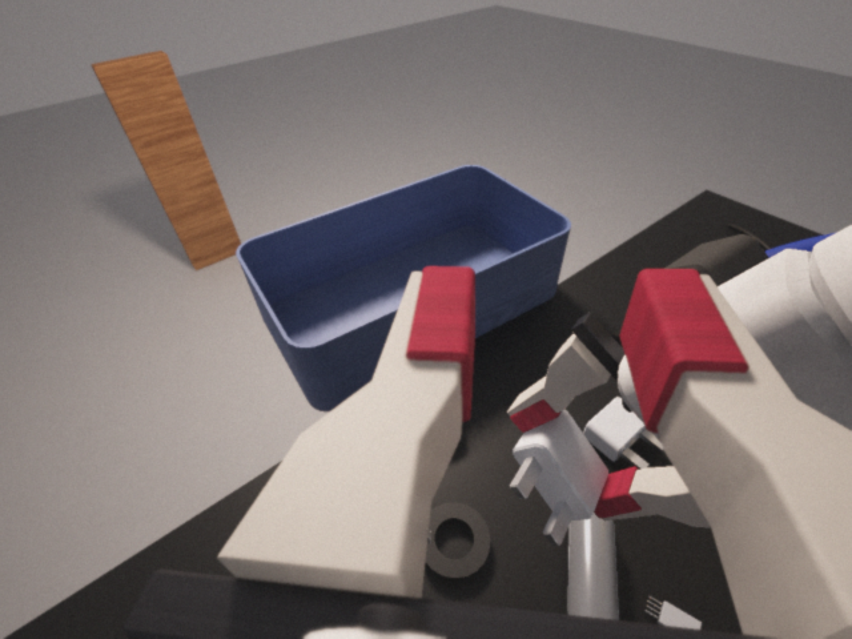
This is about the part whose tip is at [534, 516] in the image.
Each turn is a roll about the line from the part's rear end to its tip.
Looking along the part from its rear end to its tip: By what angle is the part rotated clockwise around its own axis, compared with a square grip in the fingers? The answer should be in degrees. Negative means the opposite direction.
-9
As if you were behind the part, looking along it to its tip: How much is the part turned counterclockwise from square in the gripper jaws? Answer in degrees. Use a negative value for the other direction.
9
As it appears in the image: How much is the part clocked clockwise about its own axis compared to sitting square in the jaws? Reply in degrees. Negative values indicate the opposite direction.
9
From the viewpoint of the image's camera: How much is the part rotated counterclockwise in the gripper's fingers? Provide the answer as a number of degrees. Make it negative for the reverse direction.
-9
